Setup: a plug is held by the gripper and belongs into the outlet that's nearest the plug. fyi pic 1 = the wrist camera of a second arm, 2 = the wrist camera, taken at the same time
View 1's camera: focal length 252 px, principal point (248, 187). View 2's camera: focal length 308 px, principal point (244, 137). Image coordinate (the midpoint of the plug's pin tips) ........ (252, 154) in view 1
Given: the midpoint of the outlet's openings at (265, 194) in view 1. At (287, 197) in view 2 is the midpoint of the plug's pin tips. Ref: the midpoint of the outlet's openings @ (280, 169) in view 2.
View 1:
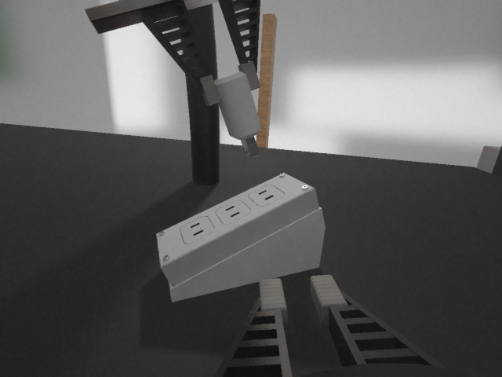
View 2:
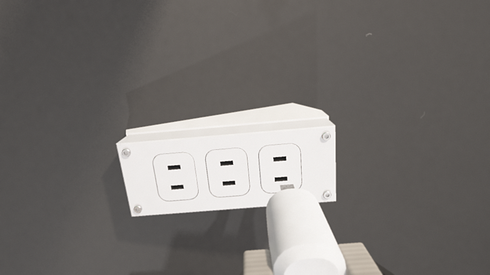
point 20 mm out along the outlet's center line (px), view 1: (259, 173)
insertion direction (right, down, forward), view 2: [0.01, -0.28, 0.96]
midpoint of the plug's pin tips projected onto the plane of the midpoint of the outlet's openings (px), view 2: (279, 168)
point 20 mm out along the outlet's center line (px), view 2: (284, 183)
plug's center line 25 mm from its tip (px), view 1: (242, 123)
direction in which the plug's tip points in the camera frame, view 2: [0.01, -0.28, 0.96]
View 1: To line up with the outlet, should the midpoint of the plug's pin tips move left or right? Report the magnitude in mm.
0.6 mm right
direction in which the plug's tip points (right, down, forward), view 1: [0.29, 0.86, 0.42]
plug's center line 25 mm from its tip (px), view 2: (295, 227)
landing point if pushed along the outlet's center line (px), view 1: (265, 195)
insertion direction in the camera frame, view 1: [0.29, 0.86, 0.42]
